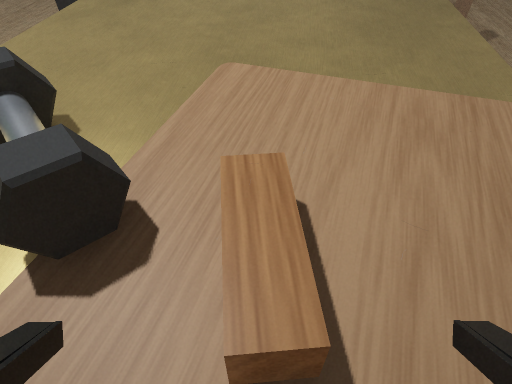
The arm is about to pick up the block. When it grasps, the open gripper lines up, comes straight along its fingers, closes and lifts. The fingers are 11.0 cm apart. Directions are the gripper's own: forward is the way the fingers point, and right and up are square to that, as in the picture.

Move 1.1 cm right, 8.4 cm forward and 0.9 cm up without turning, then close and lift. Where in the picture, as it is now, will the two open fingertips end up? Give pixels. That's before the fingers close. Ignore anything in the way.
(174, 238) and (383, 237)

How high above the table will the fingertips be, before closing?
1.7 cm

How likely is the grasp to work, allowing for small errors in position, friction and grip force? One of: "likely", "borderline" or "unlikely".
likely

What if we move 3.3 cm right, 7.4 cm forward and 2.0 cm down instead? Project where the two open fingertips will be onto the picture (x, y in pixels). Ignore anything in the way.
(214, 299) and (431, 298)

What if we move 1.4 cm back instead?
(30, 361) and (485, 360)
